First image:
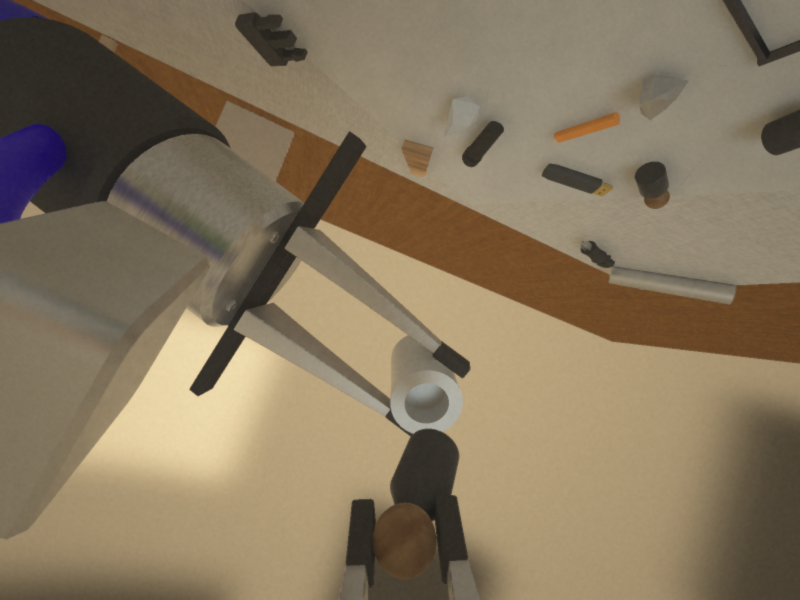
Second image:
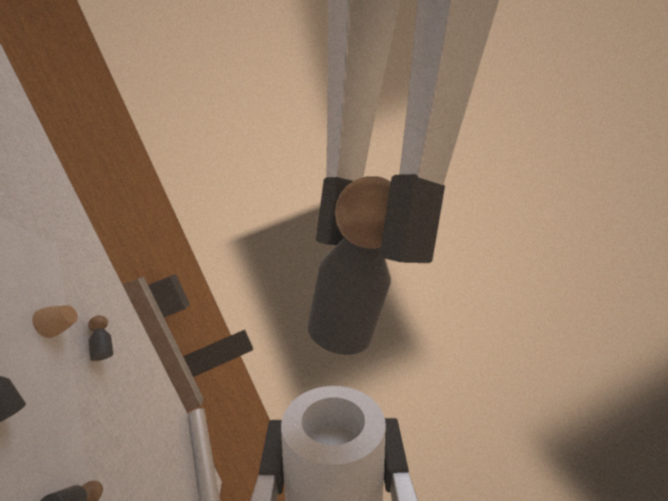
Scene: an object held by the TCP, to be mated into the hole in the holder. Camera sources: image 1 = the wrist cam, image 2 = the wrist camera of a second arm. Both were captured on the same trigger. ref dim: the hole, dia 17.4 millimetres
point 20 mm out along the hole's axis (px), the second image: (332, 352)
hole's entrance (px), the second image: (333, 418)
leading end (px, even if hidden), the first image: (433, 450)
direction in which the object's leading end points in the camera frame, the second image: [-0.20, 0.88, 0.43]
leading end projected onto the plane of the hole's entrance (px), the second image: (340, 415)
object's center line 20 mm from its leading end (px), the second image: (357, 265)
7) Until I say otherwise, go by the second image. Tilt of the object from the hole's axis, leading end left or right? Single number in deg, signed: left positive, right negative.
11.8
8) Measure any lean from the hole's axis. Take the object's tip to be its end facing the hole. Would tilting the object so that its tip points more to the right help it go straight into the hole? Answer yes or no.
yes
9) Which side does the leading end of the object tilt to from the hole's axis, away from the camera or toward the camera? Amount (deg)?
away, 13.8 deg
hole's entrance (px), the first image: (426, 403)
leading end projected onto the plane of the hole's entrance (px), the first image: (426, 408)
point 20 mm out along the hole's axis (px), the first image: (432, 434)
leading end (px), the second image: (339, 331)
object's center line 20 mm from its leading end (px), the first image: (417, 497)
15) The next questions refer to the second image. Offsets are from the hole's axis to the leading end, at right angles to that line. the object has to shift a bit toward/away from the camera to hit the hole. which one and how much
toward, 1.1 mm
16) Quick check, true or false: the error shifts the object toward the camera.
False
